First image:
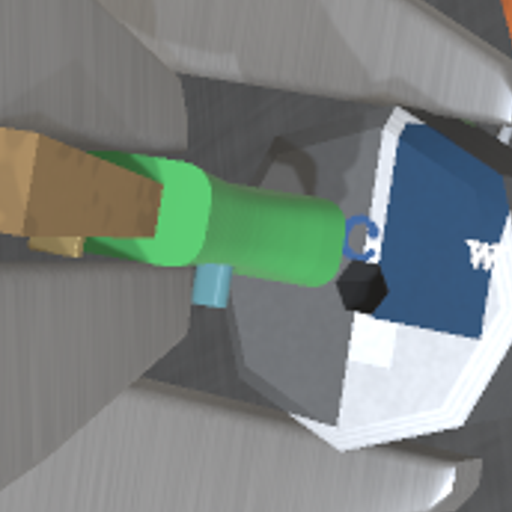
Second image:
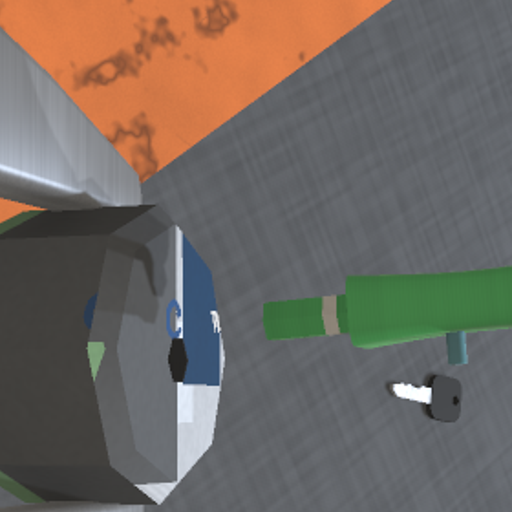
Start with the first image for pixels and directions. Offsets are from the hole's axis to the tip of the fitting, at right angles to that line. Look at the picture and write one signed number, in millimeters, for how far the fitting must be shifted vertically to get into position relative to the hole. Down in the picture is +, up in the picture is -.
+3.4 mm
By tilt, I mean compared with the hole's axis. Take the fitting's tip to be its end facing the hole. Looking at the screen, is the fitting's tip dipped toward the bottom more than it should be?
Yes
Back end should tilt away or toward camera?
away
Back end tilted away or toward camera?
toward
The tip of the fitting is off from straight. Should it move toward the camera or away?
toward
